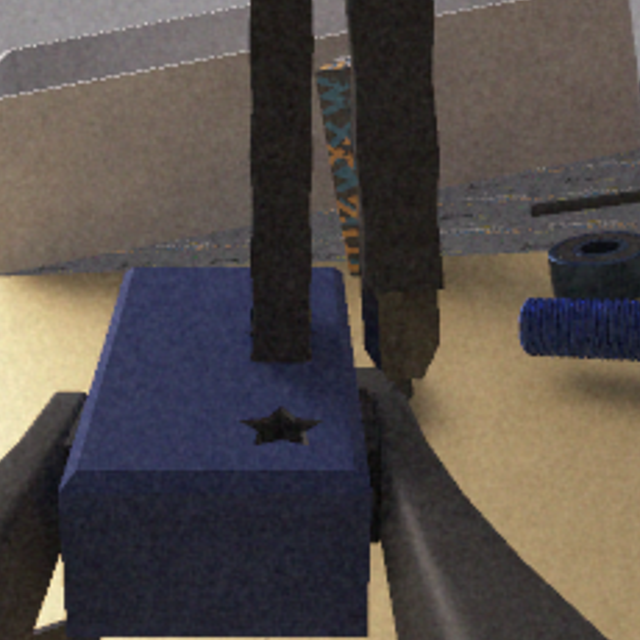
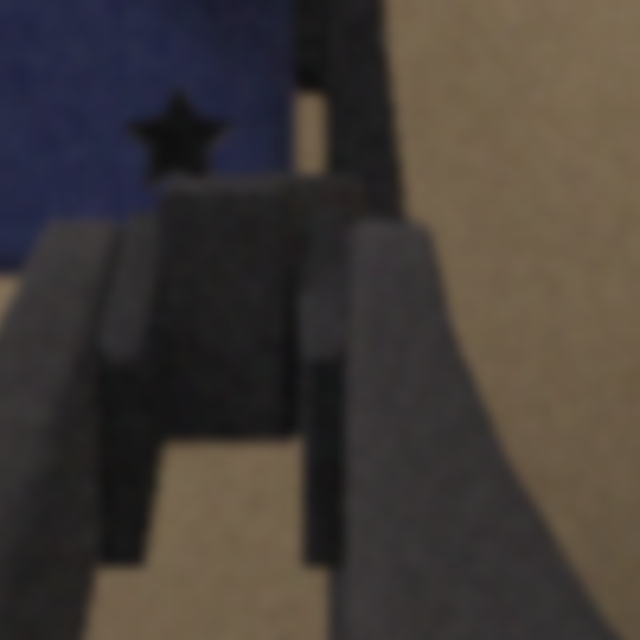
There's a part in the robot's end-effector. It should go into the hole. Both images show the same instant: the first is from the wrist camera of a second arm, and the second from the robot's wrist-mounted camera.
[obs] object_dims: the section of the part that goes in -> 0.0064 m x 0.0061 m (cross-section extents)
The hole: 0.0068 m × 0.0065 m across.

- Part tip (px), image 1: (404, 370)
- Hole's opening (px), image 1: (281, 427)
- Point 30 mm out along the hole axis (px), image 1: (281, 112)
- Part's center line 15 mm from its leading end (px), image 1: (395, 201)
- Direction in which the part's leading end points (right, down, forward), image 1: [0.07, 0.95, 0.29]
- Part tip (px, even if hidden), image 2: (328, 267)
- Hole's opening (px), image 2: (179, 142)
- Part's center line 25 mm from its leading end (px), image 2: (291, 284)
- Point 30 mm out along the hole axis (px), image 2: (147, 142)
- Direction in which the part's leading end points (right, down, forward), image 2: [0.07, 0.14, 0.99]
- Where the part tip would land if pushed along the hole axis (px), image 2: (330, 261)
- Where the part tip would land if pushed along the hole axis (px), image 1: (400, 474)
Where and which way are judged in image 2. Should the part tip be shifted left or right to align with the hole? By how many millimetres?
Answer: Left, 10.4 mm
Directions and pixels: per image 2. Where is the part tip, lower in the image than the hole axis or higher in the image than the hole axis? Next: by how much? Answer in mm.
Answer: Lower, 8.0 mm
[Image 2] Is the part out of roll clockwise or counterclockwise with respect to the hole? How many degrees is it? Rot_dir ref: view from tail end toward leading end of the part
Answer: Clockwise, 1°
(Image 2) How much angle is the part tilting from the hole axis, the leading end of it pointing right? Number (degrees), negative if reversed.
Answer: 4
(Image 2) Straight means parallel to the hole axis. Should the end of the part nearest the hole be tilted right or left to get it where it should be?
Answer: left
